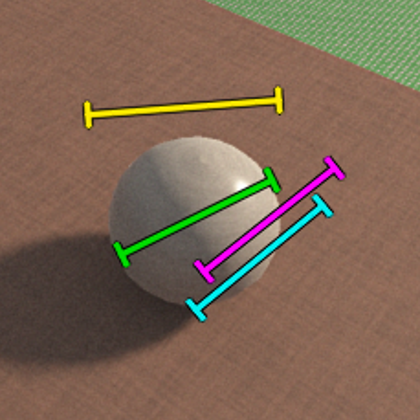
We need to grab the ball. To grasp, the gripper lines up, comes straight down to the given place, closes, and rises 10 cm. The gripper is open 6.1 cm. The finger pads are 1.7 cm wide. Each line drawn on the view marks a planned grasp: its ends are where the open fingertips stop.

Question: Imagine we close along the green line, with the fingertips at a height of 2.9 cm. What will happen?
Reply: It's held firmly, and lifts cleanly.
